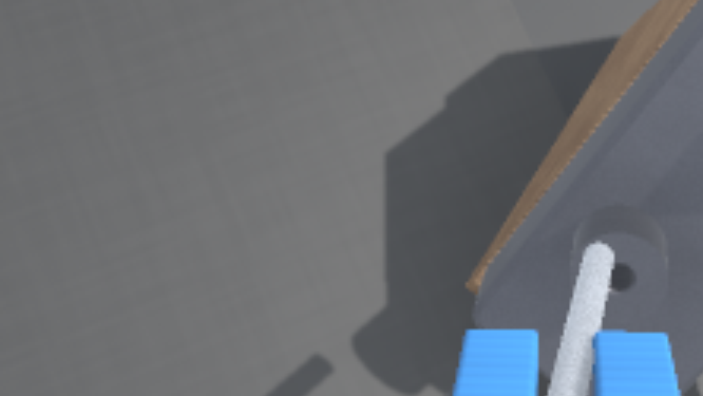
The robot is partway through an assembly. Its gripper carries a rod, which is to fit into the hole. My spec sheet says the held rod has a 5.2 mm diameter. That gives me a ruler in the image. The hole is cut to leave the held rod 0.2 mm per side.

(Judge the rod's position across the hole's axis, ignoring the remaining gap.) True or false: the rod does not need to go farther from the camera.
False
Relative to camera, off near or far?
Near
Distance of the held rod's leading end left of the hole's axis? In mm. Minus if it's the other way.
3.6
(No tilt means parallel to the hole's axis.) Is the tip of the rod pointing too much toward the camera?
Yes
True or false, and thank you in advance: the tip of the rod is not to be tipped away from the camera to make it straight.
False
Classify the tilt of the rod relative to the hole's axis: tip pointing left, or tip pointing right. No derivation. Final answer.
Right
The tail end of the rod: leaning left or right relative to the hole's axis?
Left
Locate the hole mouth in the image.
(618, 278)
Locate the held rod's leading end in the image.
(599, 256)
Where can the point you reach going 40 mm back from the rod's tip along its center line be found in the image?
(569, 385)
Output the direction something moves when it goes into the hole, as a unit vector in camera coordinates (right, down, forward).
[0.16, -0.29, 0.95]
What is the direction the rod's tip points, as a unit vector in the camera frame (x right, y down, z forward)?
[0.22, -0.32, 0.92]
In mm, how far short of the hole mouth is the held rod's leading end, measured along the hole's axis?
8.2 mm
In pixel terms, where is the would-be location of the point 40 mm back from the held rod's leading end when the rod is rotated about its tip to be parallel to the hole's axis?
(589, 377)
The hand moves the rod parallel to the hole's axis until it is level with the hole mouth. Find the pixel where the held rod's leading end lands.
(600, 237)
